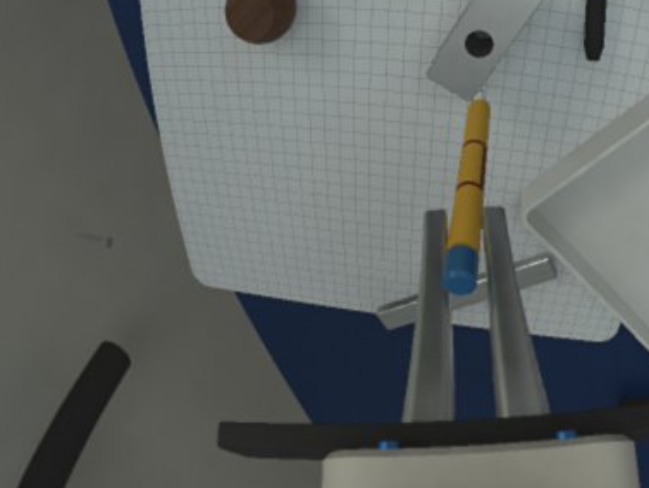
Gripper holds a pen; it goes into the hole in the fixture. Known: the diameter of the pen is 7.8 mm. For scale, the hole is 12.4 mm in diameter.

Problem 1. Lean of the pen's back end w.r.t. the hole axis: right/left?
Right
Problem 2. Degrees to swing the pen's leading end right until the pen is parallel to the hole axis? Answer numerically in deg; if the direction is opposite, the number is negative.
2
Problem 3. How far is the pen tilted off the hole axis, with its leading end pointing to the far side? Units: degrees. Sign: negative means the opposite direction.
-4
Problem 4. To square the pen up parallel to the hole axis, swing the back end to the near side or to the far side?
Near side
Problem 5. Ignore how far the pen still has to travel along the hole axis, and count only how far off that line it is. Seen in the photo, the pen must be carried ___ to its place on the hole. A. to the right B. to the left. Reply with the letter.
B
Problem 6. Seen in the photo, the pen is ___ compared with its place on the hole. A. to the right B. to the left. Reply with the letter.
A
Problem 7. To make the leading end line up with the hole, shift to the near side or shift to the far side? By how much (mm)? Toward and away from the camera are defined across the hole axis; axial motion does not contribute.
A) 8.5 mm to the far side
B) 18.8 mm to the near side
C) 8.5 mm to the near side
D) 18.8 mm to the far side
C
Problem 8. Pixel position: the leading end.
(481, 90)
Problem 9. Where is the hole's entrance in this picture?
(479, 44)
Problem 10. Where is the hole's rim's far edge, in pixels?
(475, 57)
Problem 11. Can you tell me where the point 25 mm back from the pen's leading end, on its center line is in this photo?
(478, 120)
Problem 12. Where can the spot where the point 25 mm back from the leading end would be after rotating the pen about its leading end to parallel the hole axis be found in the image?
(476, 114)
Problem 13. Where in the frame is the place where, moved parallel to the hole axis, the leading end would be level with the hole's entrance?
(486, 65)
